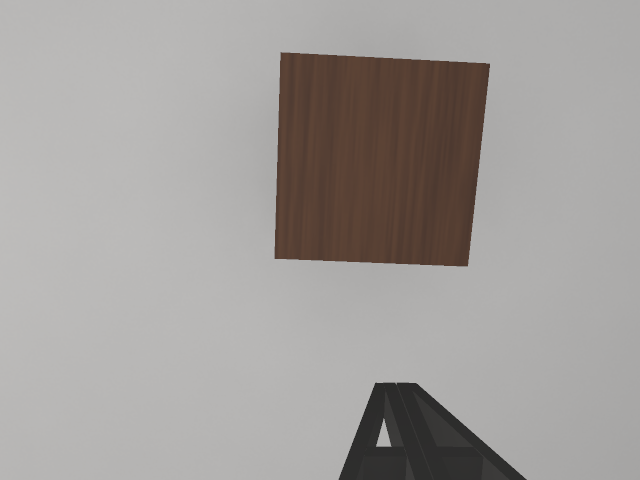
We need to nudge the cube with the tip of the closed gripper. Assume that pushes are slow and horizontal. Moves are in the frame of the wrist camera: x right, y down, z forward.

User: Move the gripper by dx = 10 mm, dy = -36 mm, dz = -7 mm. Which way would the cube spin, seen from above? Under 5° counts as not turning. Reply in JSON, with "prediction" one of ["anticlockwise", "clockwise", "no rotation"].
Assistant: {"prediction": "anticlockwise"}
